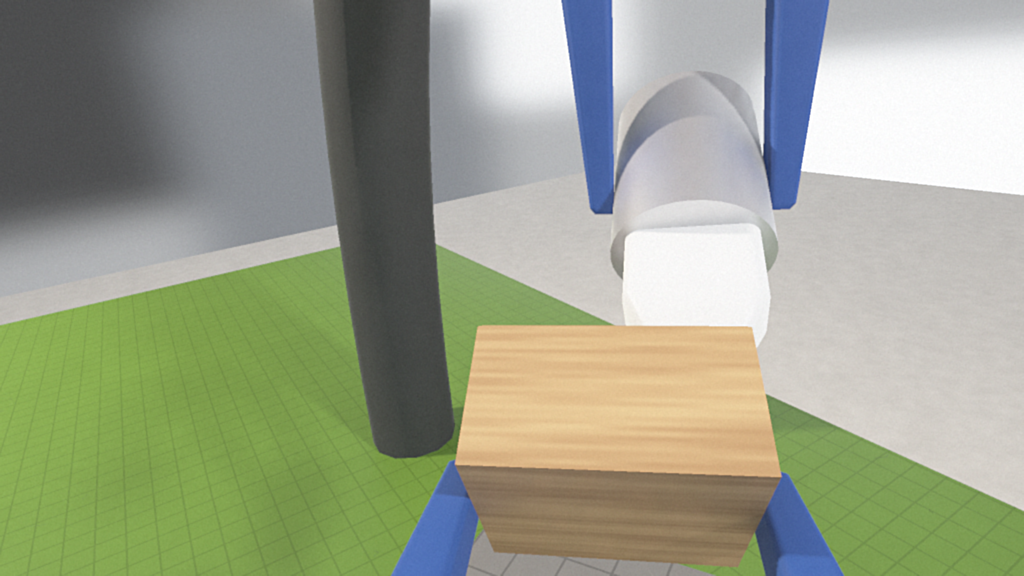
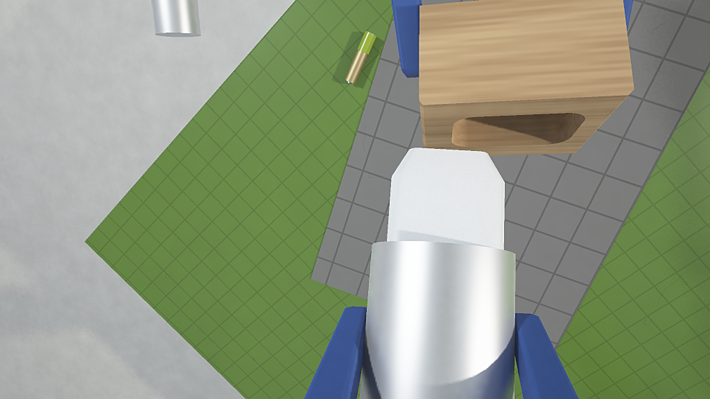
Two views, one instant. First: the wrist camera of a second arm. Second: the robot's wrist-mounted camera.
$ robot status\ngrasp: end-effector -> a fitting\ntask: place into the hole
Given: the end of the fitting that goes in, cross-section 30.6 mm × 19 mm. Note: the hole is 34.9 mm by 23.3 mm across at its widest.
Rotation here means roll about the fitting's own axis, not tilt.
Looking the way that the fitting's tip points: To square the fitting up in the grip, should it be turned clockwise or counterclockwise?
Counterclockwise

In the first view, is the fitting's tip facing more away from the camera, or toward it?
Toward

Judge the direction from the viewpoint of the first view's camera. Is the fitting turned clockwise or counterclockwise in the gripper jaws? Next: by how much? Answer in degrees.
Counterclockwise, 6°

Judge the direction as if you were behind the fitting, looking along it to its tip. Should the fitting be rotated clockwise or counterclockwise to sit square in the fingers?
Counterclockwise
